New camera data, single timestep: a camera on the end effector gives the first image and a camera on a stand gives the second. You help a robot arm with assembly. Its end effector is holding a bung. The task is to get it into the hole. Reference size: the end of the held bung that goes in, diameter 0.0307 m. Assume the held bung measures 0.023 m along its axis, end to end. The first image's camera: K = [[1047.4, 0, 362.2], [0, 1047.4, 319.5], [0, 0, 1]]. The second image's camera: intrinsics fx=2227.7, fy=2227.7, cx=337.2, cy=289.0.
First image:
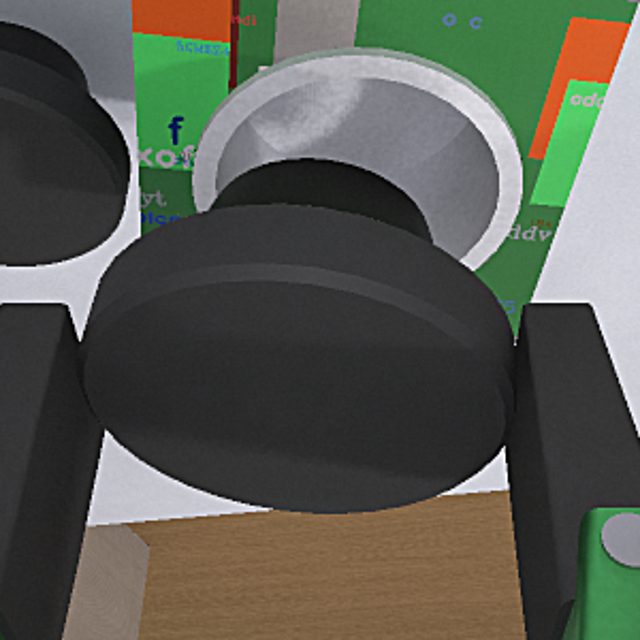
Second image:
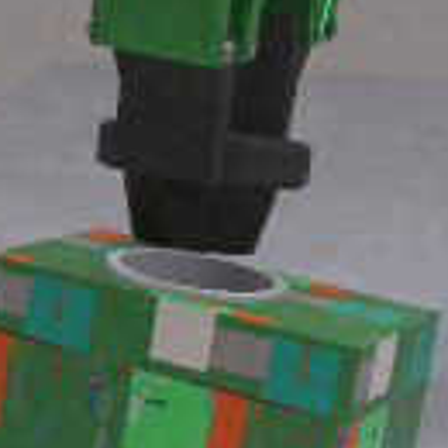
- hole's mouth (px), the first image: [357, 195]
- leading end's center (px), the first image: [319, 239]
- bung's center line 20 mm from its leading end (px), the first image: [298, 388]
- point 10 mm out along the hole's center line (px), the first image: [357, 259]
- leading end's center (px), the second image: [193, 245]
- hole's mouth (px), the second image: [197, 271]
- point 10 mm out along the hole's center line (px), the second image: [205, 223]
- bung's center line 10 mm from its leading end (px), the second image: [199, 196]
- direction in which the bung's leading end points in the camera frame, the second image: [-0.12, 0.99, 0.11]
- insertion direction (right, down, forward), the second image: [-0.17, 0.96, 0.20]
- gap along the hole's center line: 4 mm
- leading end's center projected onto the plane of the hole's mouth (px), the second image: [190, 265]
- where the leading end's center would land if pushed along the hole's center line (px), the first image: [320, 214]
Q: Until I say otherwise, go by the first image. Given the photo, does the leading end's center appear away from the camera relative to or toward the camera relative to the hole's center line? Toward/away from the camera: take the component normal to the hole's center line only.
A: away
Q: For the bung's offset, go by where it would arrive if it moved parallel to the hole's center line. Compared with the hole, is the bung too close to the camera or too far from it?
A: Too far
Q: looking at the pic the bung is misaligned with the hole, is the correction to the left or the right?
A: to the right
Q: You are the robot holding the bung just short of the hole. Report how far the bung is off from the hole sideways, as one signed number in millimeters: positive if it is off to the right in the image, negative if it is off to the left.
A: -4 mm
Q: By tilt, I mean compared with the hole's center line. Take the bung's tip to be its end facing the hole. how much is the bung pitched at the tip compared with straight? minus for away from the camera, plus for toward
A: +4.3°
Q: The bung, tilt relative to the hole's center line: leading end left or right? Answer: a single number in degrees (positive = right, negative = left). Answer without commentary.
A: 4.6
